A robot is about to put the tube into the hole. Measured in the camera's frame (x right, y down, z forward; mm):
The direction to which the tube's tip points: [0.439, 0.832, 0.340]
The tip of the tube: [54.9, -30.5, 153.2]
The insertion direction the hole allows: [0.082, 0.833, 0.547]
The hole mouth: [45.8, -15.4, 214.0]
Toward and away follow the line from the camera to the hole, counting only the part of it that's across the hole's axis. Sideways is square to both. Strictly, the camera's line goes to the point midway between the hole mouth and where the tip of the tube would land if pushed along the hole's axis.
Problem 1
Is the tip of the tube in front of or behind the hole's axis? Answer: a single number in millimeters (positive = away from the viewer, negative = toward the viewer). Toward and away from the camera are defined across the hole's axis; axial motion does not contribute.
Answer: -37.9
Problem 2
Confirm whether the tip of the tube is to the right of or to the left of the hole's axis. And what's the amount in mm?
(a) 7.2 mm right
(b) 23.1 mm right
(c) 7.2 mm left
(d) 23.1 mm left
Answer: b
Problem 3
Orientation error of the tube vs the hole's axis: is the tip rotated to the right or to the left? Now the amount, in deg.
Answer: Right, 23°
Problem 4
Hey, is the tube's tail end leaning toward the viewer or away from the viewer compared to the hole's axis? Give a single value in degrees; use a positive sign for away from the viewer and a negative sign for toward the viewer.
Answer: 5
